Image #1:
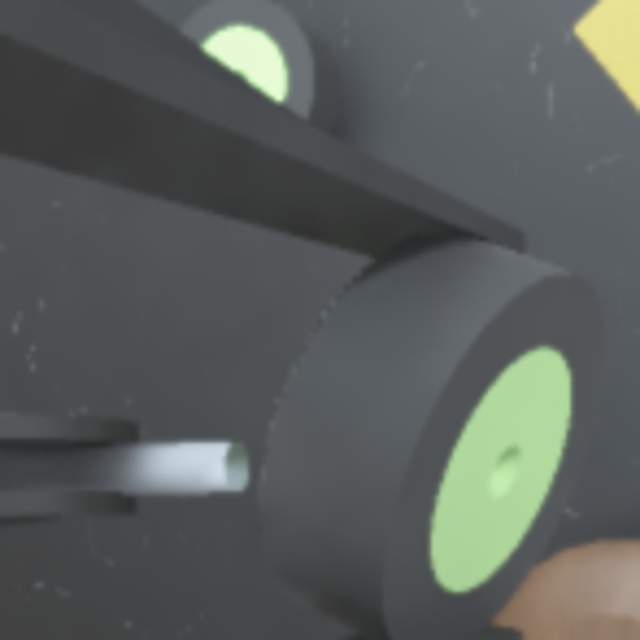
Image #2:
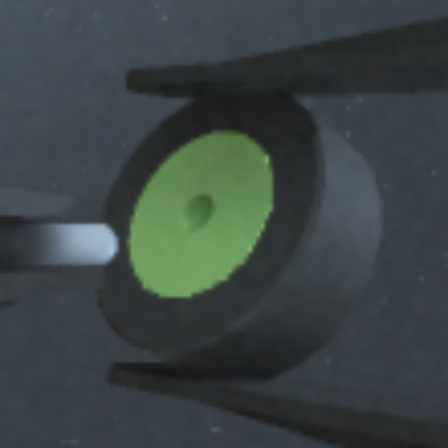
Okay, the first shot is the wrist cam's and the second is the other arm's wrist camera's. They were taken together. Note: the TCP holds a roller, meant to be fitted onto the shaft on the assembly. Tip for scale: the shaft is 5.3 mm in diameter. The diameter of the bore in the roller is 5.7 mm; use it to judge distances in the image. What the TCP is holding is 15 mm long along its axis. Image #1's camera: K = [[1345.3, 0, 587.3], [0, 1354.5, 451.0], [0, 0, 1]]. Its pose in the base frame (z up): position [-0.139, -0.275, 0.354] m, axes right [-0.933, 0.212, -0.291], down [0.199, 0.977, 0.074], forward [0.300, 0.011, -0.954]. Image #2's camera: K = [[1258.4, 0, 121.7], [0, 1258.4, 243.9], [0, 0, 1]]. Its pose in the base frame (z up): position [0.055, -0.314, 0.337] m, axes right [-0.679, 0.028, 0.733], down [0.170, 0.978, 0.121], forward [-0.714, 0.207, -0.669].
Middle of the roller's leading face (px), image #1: (386, 418)
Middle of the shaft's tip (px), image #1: (236, 466)
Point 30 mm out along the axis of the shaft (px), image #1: (499, 459)
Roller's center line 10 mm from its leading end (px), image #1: (466, 454)
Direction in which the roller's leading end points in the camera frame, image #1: [-0.87, -0.37, 0.34]
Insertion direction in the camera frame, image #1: [-0.97, 0.03, 0.26]
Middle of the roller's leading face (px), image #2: (197, 212)
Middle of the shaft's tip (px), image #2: (100, 244)
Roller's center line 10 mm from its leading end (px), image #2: (240, 241)
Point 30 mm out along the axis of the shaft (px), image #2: (234, 244)
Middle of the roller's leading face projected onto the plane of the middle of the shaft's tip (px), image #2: (111, 209)
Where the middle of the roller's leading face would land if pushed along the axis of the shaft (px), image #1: (227, 424)
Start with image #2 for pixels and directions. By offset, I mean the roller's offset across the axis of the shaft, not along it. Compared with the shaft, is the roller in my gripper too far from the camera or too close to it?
It's too close to the camera.
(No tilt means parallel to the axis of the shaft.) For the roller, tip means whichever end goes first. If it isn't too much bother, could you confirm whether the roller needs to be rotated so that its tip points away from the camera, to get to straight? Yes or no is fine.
No
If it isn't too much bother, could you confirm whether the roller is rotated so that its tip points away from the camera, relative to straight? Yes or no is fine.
Yes
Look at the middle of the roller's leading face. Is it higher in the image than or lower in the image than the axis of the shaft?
Higher
